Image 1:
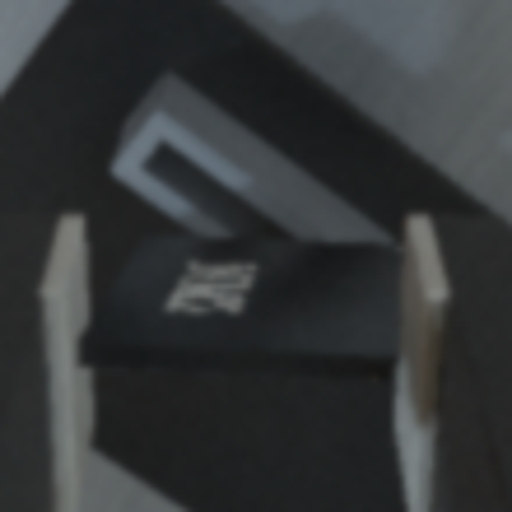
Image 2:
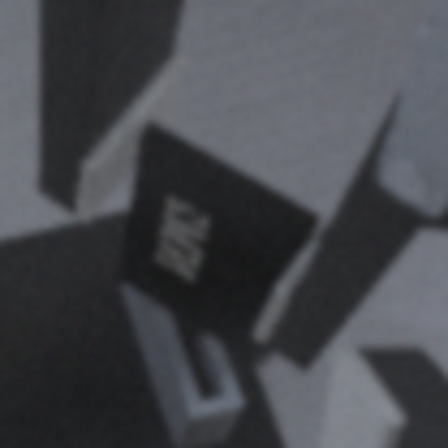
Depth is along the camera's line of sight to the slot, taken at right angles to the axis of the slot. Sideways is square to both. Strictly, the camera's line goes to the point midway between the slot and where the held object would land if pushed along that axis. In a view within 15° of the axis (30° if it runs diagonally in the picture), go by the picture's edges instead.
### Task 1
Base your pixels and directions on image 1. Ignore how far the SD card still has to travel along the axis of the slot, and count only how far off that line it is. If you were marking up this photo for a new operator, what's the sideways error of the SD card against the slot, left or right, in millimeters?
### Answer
Right, 1 mm
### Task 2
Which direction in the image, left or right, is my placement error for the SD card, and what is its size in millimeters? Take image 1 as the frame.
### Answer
Right, 1 mm
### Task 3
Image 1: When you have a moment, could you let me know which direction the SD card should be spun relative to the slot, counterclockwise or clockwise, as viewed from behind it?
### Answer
Clockwise
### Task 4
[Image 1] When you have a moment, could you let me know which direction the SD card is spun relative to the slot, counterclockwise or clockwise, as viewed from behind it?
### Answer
Counterclockwise
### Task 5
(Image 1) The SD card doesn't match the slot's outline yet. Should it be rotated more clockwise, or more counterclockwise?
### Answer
It should be rotated more clockwise.
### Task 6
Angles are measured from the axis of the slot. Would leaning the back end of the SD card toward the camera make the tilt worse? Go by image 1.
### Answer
Yes
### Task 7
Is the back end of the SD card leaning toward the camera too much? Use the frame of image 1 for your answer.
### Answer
Yes
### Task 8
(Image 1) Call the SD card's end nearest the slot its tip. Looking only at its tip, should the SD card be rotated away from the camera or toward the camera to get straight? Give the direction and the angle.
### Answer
Toward the camera, 6°
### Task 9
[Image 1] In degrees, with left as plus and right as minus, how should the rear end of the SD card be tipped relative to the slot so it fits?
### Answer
-5°
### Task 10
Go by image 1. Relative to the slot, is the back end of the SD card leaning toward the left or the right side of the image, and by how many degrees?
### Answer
Toward the left side, 5 degrees
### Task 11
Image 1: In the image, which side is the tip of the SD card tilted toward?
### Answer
Right
